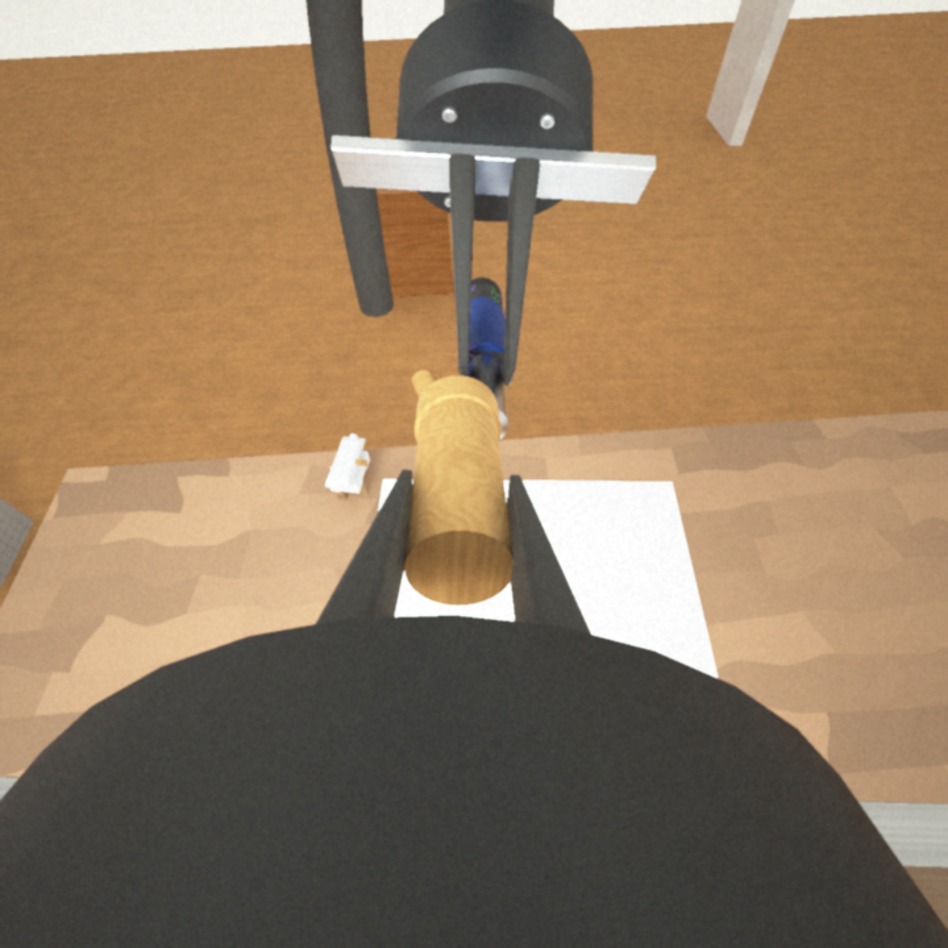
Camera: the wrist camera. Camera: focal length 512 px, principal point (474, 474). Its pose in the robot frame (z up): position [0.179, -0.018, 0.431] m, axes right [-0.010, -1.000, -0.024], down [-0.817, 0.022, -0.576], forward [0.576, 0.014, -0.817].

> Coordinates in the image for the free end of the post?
(487, 429)

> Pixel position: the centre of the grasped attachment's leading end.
(457, 412)

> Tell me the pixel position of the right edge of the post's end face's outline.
(502, 429)

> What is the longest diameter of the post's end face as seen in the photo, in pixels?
30 px

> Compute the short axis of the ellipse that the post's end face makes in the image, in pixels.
26 px

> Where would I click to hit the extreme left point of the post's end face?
(472, 429)

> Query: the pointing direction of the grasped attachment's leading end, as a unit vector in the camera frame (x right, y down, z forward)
[-0.03, -0.60, 0.80]

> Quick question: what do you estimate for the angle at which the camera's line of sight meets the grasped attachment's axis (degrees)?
30°

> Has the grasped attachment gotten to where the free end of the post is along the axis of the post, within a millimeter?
Yes

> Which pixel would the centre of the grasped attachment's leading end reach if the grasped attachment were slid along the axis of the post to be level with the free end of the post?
(457, 411)

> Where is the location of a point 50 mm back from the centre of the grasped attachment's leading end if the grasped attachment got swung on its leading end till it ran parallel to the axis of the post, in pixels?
(452, 518)

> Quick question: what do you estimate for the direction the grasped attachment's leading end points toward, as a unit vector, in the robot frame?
[0.95, 0.03, -0.30]

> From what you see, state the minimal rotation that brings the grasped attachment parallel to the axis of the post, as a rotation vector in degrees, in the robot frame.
[-1, 0, -2]

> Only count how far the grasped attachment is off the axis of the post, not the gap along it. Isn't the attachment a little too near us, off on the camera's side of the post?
Yes

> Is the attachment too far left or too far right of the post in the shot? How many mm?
Left, 9.5 mm

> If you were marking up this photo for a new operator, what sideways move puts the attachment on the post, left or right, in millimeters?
Right, 9.5 mm

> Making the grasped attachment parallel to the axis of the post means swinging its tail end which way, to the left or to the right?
Left

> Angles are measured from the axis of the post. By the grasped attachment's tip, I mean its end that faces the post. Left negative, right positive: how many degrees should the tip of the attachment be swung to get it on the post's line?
2°

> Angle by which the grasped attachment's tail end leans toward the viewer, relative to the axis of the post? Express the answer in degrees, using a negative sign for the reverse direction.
0
